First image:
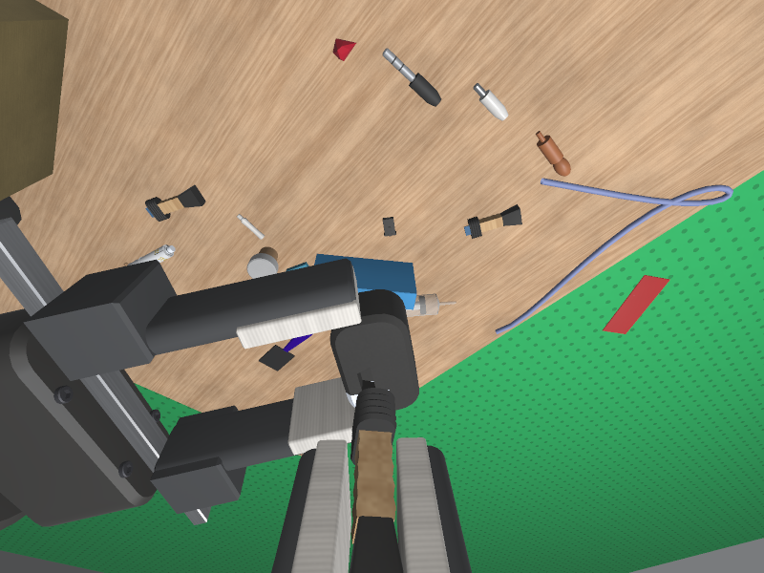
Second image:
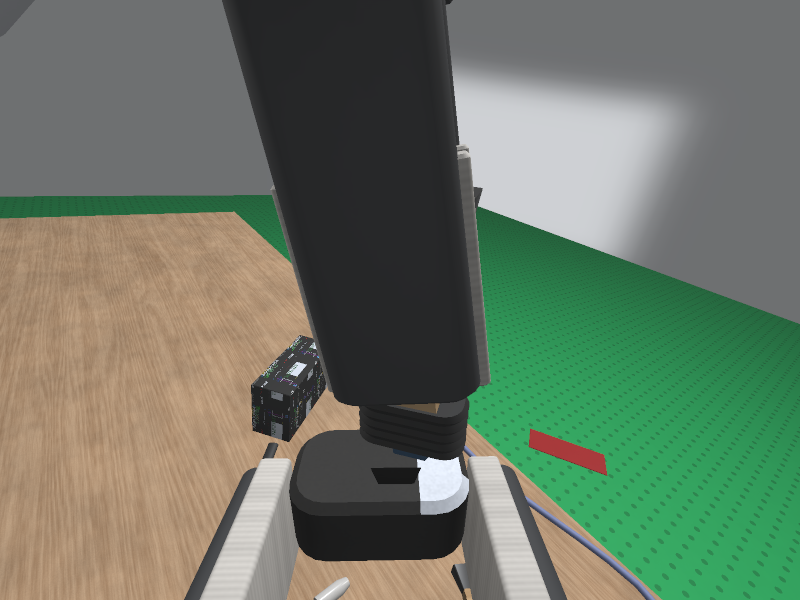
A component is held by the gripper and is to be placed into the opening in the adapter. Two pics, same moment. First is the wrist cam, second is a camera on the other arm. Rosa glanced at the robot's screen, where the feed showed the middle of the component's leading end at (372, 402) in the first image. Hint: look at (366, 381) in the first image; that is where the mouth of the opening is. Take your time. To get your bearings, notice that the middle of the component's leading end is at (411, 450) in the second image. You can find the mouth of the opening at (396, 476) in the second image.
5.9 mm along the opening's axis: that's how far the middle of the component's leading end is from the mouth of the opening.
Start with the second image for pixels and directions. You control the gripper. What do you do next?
Turn the component 18.6 deg counterclockwise, as seen from its rear end. Move the component 3.2 mm left and 1.5 mm towards the camera. Then push it straight in.
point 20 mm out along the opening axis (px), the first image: (365, 434)
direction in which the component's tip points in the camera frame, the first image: [-0.02, -0.49, 0.87]
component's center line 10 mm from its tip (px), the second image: (412, 413)
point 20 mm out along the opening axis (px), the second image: (396, 402)
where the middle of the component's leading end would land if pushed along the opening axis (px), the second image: (410, 470)
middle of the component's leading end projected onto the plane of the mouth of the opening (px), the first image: (372, 388)
